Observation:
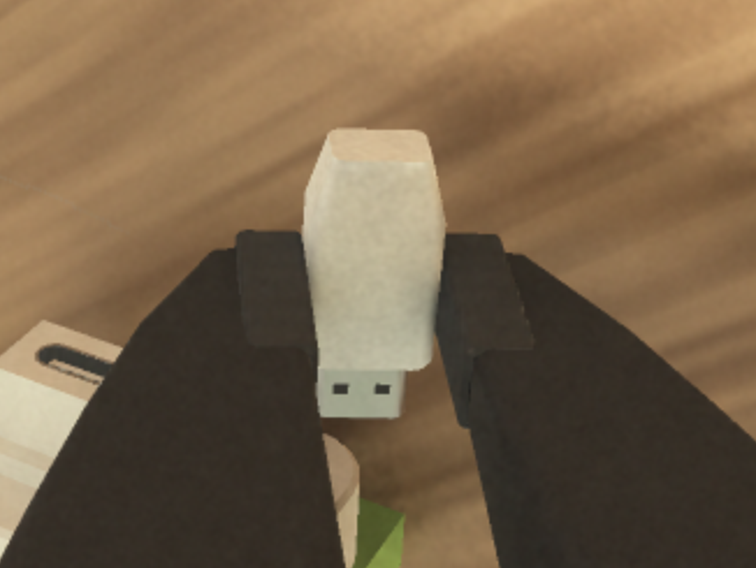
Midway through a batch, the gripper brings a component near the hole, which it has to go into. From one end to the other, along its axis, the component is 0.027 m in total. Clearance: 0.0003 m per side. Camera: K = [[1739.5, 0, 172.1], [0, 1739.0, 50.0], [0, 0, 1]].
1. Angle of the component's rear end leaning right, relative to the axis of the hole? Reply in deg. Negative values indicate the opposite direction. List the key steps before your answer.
Tip at (357, 411)
20 mm back along its center line: (373, 217)
If it were straight, that would be at (368, 216)
The difference has a component of 5.3 px right
At about 11.94 px/mm, that's 5.3 / 11.94 = 0.4 mm
Its rear end leans asin(0.4 / 20) = 1° that way, so its tip points left
Answer: 1
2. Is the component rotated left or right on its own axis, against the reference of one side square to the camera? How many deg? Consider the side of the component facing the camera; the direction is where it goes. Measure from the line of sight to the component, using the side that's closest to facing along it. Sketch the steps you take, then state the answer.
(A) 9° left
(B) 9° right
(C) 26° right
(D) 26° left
Across its tip, its midline runs from (311, 410) to (403, 411)
Square to the camera, that would run from (311, 405) to (403, 416)
So it's rolled about 9° right
Answer: B
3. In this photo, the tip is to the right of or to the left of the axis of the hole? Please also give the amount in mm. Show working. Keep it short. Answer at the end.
Tip at (357, 411), hole at (80, 364)
Gap along the axis ≈ 1.4 mm
Pushed straight in, it lands at (356, 423)
Its miss has a component of 276.9 px right
Scale that way ≈ 10.93 px/mm
Offset = 276.9 / 10.93 = 25.3 mm
Answer: 25.3 mm right
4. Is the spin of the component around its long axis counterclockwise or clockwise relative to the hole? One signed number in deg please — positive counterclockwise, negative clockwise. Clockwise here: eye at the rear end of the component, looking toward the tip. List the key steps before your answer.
Across its tip, its midline runs from (311, 410) to (403, 411)
Matched to the hole, that would run from (316, 395) to (399, 426)
So it's rolled about 31° counterclockwise
Answer: 31
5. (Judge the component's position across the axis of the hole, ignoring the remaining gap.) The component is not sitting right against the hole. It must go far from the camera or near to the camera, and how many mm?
Far from the camera, by 8.1 mm.
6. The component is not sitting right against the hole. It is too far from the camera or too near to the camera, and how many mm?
Too near to the camera, by 8.1 mm.
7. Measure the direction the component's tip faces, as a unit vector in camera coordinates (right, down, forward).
[-0.02, 0.90, 0.43]
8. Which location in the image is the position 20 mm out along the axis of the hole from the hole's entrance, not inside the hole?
(75, 178)
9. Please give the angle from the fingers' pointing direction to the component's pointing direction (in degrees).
90
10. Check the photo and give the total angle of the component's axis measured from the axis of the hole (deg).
1
